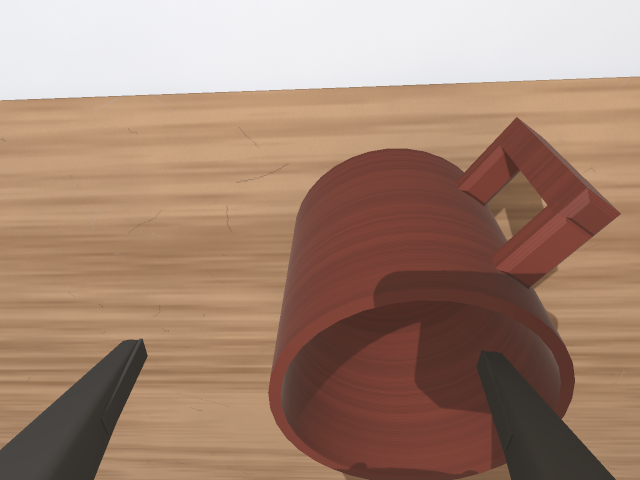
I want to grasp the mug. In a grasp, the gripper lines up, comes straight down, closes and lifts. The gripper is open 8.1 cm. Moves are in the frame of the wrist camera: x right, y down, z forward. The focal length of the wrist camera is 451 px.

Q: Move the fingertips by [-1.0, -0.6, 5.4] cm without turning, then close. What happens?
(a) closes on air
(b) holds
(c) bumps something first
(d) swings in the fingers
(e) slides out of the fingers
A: b

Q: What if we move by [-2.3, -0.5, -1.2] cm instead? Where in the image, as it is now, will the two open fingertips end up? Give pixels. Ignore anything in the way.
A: [18, 339] and [389, 351]

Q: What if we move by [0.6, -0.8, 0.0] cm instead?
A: [168, 312] and [502, 323]
